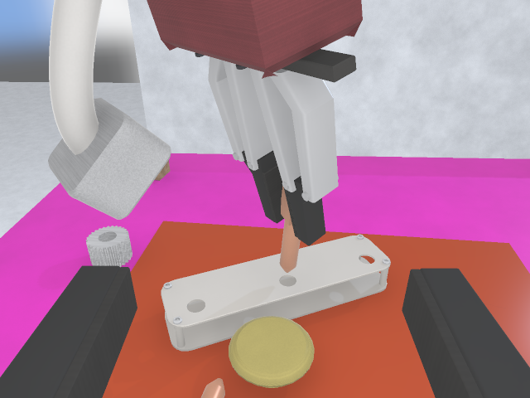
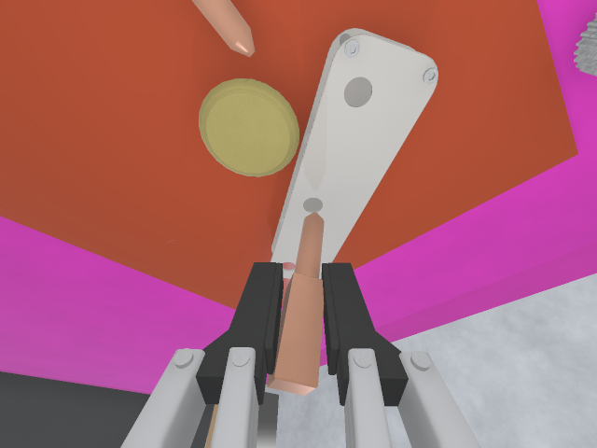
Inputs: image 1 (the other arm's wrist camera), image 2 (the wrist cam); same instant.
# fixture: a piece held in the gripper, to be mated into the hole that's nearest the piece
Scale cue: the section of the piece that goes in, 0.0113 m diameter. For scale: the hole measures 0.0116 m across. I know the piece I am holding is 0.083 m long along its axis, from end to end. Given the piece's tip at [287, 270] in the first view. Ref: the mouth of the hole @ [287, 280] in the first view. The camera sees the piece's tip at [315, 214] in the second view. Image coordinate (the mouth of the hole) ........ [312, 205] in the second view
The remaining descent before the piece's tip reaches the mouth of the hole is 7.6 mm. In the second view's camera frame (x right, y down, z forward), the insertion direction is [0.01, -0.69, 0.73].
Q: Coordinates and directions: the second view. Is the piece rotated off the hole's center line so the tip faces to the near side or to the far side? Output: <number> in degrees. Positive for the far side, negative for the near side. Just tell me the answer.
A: 1
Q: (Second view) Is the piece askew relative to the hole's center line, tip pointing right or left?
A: right
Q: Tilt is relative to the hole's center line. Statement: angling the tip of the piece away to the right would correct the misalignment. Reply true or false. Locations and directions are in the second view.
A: false
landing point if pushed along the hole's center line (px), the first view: [286, 279]
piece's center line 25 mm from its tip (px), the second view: [310, 247]
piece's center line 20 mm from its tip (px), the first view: [290, 248]
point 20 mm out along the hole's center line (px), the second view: [314, 229]
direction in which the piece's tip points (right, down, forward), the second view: [0.14, -0.68, 0.72]
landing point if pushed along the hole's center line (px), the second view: [314, 205]
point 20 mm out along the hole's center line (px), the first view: [288, 256]
